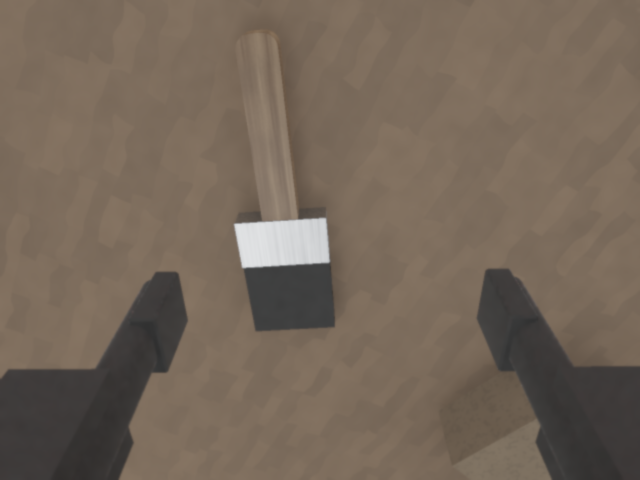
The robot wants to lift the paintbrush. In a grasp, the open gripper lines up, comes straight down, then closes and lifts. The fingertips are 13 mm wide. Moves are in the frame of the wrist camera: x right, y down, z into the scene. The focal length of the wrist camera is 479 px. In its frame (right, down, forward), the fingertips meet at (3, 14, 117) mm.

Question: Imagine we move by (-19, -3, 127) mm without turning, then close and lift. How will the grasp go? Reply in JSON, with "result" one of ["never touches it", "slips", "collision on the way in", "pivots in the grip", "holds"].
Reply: {"result": "never touches it"}
